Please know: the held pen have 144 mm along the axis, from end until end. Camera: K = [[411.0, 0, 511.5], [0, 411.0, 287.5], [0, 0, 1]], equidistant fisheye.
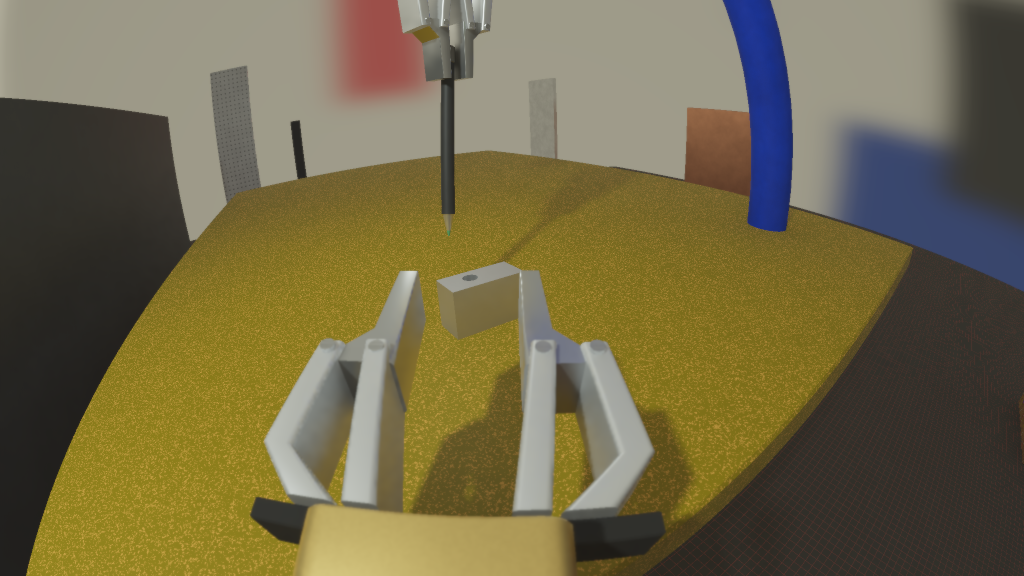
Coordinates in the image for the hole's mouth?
(470, 277)
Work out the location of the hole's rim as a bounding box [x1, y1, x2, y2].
[462, 274, 478, 280]
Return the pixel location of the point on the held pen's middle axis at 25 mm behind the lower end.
(448, 201)
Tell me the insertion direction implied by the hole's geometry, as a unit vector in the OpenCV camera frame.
[0.04, 0.91, 0.41]
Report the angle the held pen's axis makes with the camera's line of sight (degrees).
86
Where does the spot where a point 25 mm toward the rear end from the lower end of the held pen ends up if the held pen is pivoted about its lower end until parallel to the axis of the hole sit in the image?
(445, 202)
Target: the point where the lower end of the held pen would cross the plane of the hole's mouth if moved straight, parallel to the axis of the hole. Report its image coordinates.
(451, 260)
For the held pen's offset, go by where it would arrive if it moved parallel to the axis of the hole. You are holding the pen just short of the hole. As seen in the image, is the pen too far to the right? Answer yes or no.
No
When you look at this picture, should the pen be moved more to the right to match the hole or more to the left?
right
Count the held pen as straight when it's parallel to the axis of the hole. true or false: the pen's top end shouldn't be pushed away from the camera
true
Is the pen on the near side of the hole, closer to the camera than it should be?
No
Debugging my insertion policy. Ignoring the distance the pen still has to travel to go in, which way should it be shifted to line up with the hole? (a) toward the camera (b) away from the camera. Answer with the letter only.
a
